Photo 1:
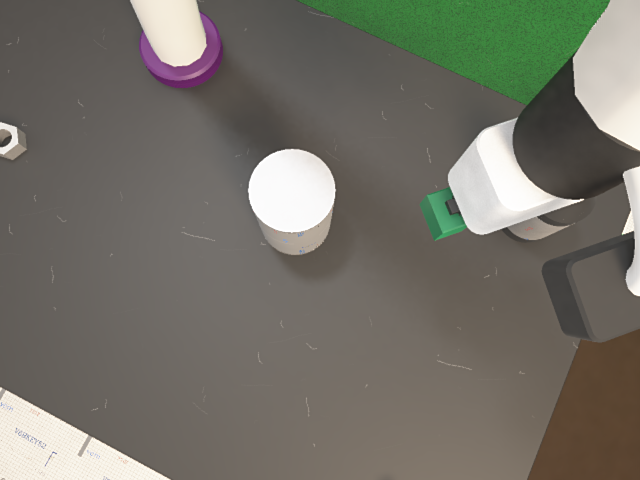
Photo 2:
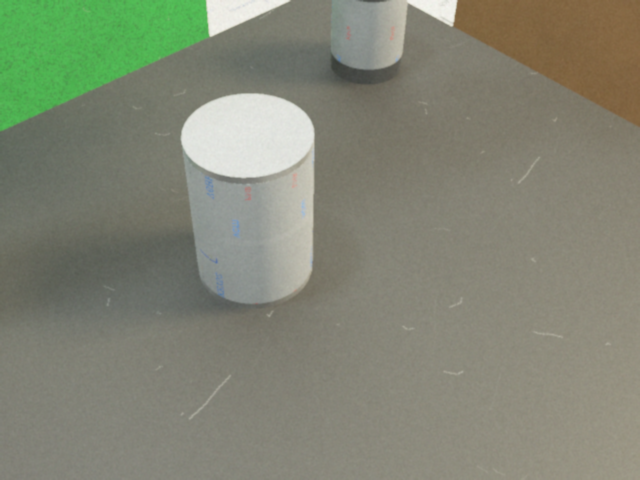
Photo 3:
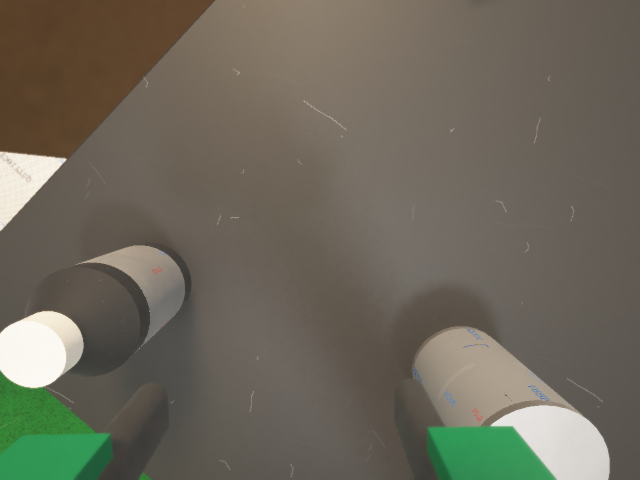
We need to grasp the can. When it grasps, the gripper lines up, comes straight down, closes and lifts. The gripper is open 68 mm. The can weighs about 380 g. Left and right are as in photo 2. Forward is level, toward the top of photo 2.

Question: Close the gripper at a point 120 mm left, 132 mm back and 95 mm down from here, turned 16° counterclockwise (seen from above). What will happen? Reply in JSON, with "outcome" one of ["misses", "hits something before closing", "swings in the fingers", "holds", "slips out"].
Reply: {"outcome": "slips out"}
